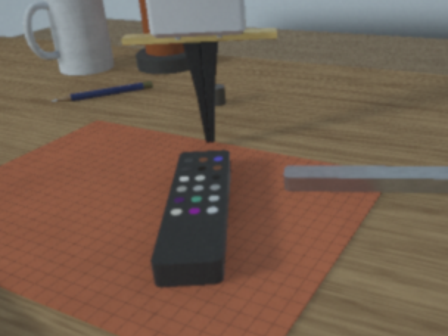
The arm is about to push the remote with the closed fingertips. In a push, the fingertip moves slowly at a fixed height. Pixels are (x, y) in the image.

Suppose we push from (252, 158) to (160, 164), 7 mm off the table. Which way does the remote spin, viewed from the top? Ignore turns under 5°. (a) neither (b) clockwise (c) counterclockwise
c
